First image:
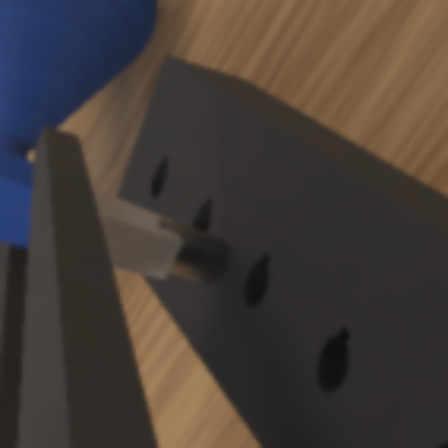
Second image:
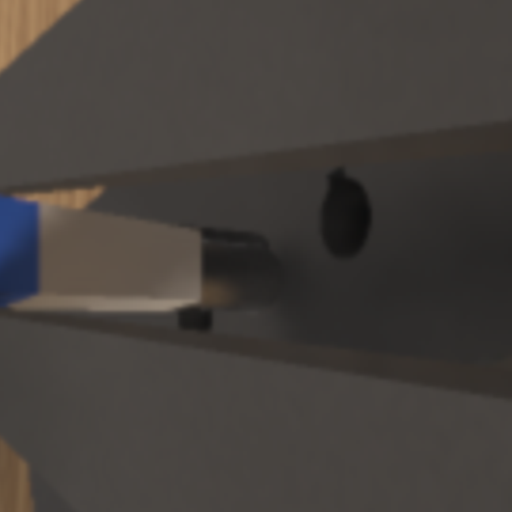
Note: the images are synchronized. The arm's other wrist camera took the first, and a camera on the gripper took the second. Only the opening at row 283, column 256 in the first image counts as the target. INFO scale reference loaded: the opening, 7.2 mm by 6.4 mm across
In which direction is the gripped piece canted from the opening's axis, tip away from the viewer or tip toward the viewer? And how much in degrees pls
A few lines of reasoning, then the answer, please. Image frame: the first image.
If it were straight, the gripped piece would be seen about 67° from end-on
It's seen about 65° from end-on
Its back end leans 67 - 65 = 2° toward the viewer, so its tip points away from the viewer
Answer: 2 degrees away

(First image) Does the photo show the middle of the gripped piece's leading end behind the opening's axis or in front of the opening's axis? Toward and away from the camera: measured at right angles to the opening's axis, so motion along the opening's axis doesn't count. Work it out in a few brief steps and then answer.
The first image: tip at [219, 266], opening at [256, 283]
The second image: tip at [266, 279], opening at [344, 218]
Let g be the gap along the axis, d the offset away from the first image's camera, and s the offset downward in the first image
s ≈ -0.9 mm
In the first image it looks 5.2 mm out along the axis: 0.91 g + 0.42 d = 5.2
In the second image it looks 5.3 mm across the axis (down is positive): 0.62 d + 0.79 s = 5.3
Solving: g = 1.2 mm, d = 9.7 mm
Answer: Behind

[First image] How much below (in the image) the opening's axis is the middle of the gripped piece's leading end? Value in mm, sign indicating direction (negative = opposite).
-0.9

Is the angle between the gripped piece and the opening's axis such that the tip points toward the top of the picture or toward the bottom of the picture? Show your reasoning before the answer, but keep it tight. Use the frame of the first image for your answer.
Tip at [219, 266]
30 mm back along its center line: [10, 198]
If it were straight, that would be at [5, 209]
The difference has a component of 12.3 px toward the top of the picture
At about 7.88 px/mm, that's 12.3 / 7.88 = 1.6 mm
Its back end leans asin(1.6 / 30) = 3° that way, so its tip points toward the bottom of the picture
Answer: Down

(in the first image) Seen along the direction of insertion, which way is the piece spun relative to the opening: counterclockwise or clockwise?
It's spun clockwise.

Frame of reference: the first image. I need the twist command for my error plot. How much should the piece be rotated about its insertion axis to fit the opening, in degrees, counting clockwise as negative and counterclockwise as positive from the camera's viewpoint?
10°
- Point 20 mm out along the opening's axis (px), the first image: [108, 244]
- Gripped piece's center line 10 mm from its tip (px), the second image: [153, 269]
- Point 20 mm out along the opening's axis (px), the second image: [100, 208]
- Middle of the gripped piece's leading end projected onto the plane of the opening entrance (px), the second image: [280, 280]
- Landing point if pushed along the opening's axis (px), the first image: [227, 269]
